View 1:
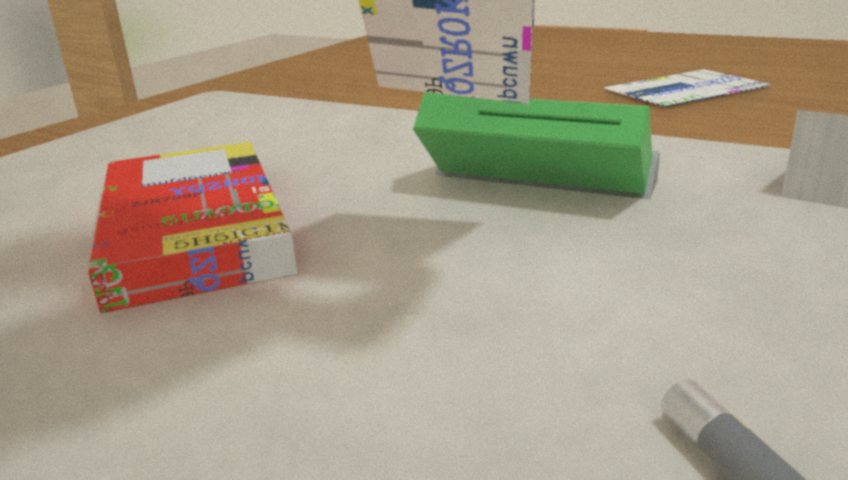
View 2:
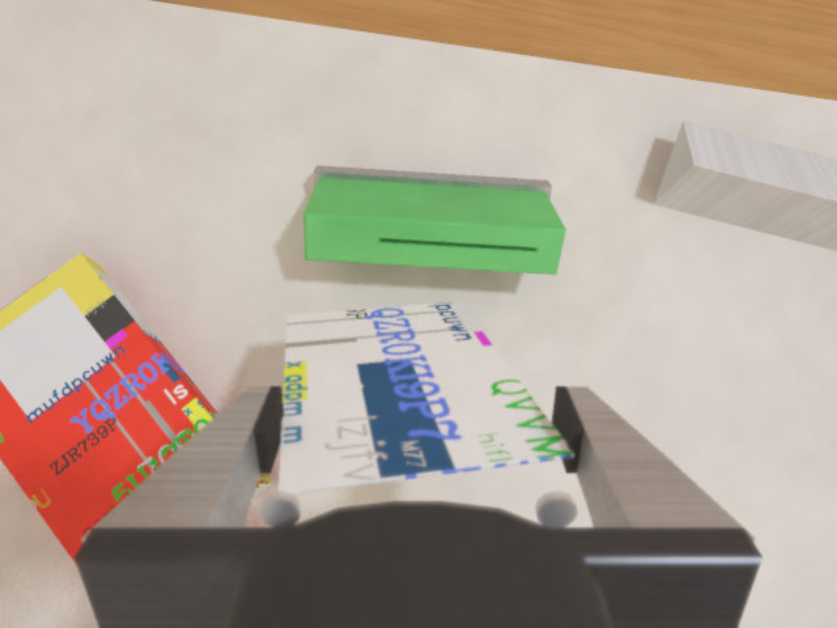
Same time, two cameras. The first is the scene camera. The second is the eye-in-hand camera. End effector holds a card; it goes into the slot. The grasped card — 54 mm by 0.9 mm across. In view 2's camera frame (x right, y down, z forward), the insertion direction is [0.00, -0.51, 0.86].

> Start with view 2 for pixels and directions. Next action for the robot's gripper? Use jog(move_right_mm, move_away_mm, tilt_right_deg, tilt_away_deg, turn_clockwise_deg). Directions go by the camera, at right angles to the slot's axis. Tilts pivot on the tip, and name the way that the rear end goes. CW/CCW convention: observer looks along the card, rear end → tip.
jog(27.2, -8.1, -11, 10, 4)
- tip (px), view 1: [452, 94]
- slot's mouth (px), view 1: [546, 117]
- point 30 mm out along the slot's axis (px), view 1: [531, 72]
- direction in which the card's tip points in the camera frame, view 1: [0.11, 0.49, 0.87]
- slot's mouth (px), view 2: [458, 245]
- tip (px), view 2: [375, 309]
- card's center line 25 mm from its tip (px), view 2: [386, 340]
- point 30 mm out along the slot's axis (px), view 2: [464, 286]
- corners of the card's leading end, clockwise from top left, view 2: [292, 314], [455, 301], [455, 304], [292, 317]
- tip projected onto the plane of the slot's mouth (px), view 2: [380, 267]
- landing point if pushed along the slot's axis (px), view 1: [473, 135]
